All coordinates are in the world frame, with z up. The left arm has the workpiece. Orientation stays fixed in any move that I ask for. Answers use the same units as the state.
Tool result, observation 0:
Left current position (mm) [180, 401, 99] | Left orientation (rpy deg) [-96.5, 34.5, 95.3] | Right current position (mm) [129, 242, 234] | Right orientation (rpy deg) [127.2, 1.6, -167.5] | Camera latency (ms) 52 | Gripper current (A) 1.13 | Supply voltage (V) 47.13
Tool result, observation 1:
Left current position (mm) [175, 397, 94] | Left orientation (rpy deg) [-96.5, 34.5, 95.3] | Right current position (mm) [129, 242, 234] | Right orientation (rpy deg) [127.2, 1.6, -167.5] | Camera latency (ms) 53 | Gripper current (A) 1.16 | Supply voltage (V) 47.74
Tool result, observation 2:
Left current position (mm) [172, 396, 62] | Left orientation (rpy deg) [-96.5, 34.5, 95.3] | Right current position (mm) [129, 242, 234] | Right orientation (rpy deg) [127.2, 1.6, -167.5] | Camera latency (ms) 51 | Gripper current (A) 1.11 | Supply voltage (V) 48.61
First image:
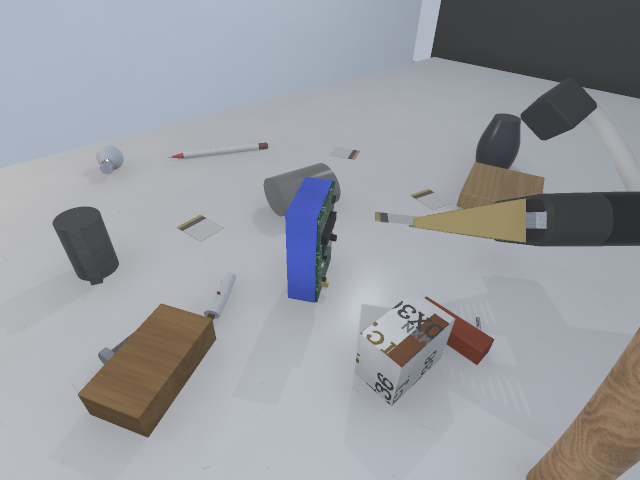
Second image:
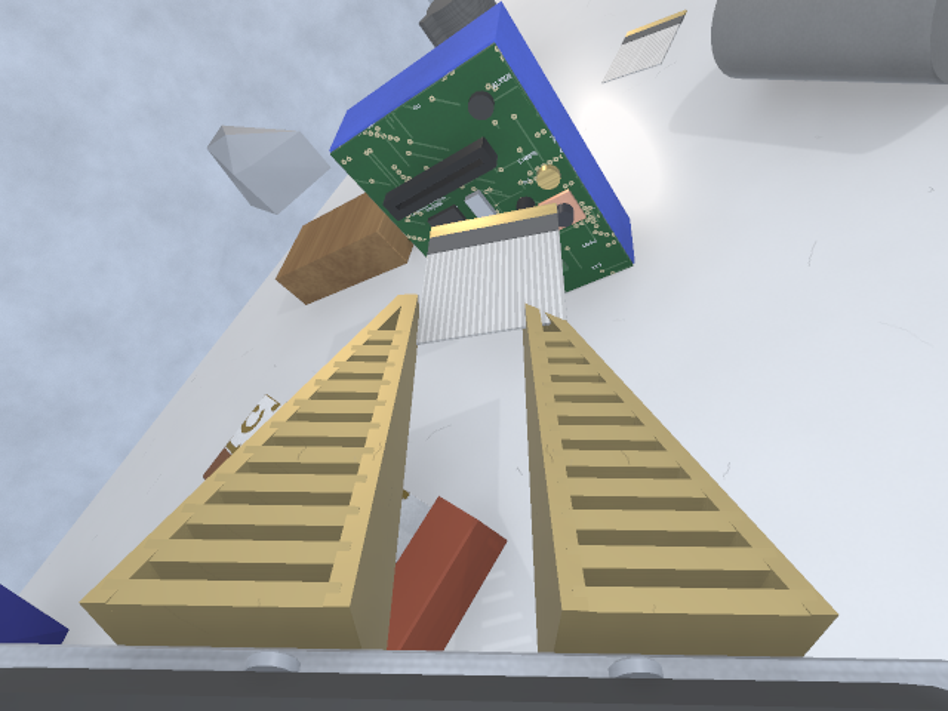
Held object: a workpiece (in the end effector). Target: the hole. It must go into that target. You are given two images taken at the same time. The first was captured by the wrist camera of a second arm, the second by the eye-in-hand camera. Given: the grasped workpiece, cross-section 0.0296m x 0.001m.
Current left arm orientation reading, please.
[-96.5, 34.5, 95.3]
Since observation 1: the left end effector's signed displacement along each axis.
[-3, -1, -32]
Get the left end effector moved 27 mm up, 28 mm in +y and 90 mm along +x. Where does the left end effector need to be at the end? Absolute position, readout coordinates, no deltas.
[262, 424, 89]
